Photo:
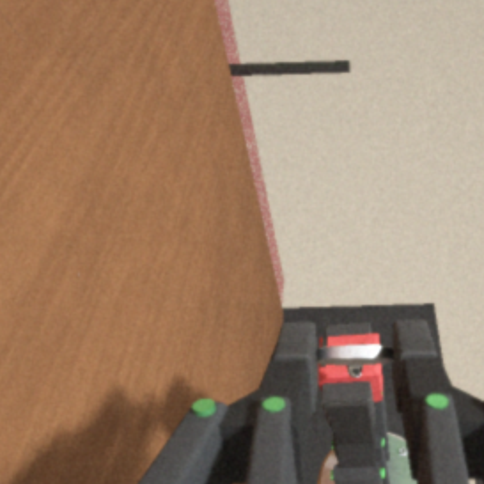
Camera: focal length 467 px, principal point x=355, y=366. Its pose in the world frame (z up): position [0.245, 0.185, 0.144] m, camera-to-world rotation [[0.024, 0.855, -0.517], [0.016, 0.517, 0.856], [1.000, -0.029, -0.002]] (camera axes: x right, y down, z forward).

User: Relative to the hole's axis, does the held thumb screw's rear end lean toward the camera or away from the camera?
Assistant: Toward
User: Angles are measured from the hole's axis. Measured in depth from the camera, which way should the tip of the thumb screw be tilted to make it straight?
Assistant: Toward the camera
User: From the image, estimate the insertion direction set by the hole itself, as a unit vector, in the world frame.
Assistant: [0.12, 0.99, 0.10]
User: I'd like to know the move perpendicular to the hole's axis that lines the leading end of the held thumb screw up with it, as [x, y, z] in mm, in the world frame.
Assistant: [-20.5, 2.3, 0.9]
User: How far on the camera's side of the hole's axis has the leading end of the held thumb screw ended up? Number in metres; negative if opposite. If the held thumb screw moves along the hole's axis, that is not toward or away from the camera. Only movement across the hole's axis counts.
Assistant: 0.020
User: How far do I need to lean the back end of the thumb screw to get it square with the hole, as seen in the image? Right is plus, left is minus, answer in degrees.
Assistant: -2°
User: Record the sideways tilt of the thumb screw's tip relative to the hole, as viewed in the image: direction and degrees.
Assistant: Left, 2°
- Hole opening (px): x=359, y=348
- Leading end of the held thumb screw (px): x=354, y=370
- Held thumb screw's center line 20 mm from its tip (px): x=354, y=362
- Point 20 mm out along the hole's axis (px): x=353, y=315
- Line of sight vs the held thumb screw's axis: 7°
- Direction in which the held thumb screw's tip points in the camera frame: [0.00, 0.13, 0.99]
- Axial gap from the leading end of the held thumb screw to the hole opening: 0.013 m
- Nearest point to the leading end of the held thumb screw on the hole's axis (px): x=356, y=328
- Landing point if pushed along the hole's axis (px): x=358, y=389
